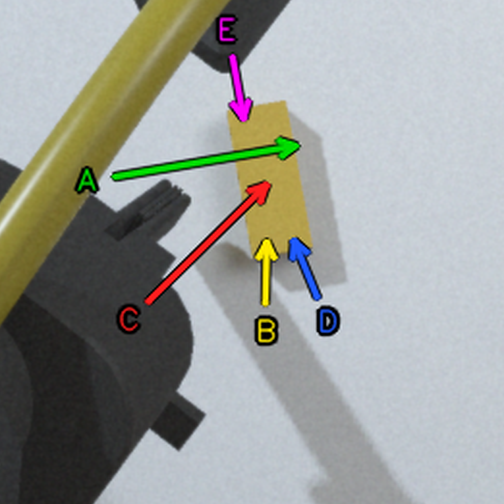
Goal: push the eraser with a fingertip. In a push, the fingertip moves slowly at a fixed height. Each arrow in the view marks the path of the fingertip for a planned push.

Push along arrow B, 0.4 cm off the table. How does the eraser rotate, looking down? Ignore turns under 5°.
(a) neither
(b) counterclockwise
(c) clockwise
a
